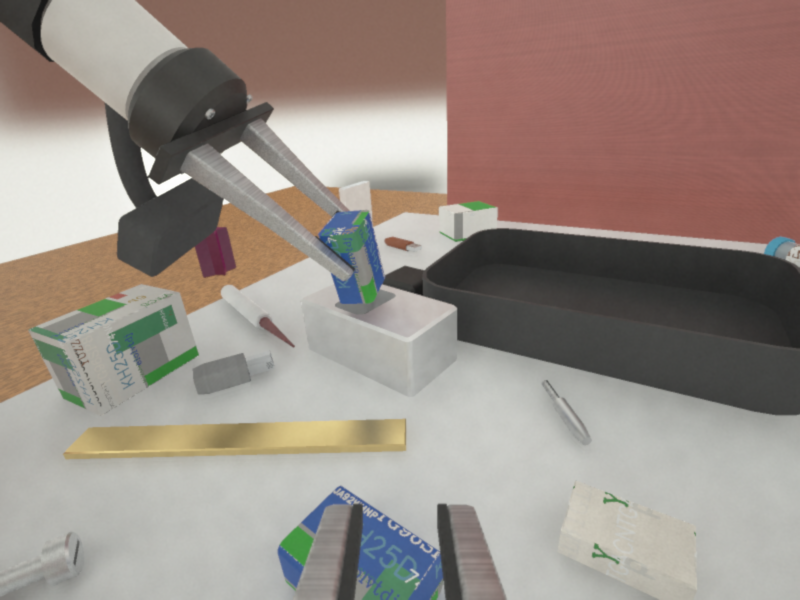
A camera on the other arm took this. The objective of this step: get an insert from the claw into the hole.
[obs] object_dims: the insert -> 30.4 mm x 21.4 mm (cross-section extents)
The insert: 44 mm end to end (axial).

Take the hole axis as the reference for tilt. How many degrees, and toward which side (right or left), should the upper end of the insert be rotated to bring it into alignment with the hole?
8° to the right
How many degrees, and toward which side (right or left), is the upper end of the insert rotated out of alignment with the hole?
8° to the left
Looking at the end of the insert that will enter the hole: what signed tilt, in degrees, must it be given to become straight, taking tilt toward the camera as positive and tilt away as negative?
7°
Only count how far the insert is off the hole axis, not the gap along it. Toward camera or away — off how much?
5.3 mm toward the camera.
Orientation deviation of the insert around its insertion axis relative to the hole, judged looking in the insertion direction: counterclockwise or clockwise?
counterclockwise
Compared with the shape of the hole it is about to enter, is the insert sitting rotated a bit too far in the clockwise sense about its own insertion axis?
No
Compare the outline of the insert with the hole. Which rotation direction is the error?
Counterclockwise
